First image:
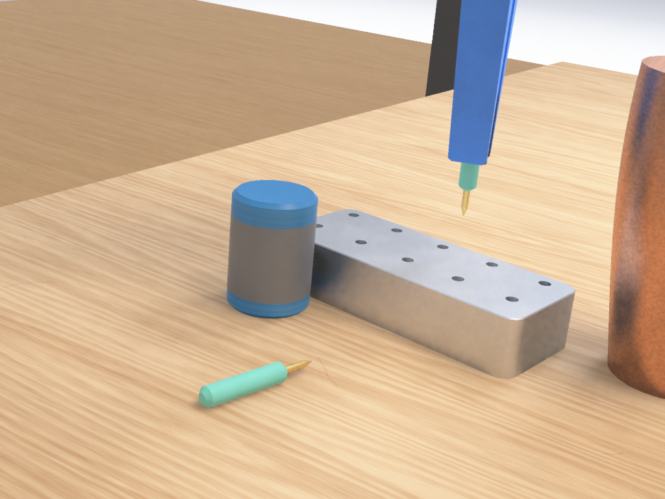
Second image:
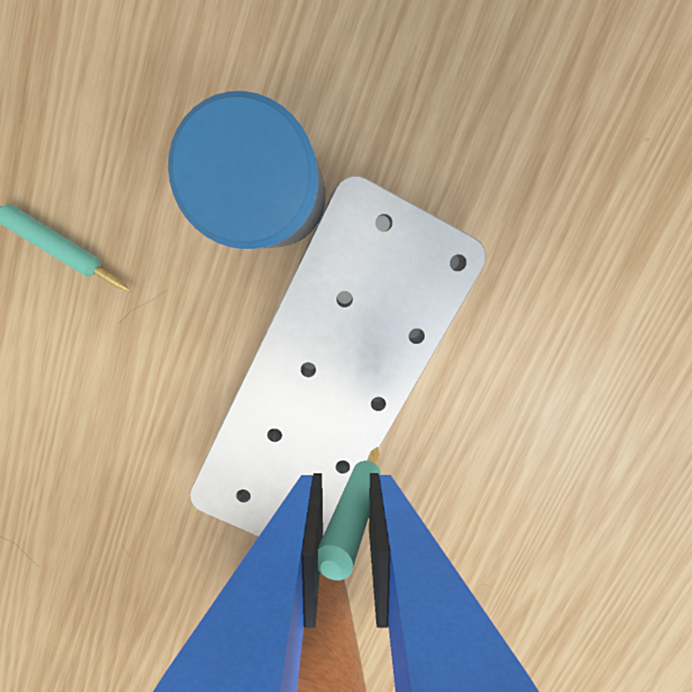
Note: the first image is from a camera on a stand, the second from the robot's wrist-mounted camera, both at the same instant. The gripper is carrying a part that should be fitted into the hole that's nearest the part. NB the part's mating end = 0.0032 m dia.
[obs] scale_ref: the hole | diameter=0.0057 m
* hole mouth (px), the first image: (442, 246)
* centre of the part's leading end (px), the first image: (463, 215)
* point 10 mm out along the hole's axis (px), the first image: (445, 227)
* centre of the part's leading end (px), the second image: (377, 447)
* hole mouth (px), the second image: (378, 404)
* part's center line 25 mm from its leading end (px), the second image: (360, 490)
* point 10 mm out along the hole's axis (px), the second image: (380, 414)
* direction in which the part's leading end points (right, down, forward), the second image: [0.24, -0.24, 0.94]
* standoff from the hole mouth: 17.7 mm
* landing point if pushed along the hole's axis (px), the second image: (373, 424)
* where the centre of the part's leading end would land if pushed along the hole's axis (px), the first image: (458, 250)
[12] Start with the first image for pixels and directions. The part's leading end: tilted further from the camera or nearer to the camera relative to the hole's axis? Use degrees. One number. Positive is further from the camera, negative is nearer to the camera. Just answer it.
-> 14
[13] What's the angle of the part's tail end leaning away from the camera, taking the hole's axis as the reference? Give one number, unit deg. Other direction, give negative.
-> -14
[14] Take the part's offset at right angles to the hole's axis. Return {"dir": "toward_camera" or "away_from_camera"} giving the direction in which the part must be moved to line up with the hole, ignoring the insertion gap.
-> {"dir": "away_from_camera"}
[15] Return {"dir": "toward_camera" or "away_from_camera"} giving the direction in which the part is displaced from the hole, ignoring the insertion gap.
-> {"dir": "toward_camera"}
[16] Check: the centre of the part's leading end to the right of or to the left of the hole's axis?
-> right
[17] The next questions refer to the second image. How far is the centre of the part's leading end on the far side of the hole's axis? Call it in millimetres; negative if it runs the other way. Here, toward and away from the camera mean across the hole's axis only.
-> 7.4
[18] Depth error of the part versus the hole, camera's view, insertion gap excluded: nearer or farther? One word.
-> farther
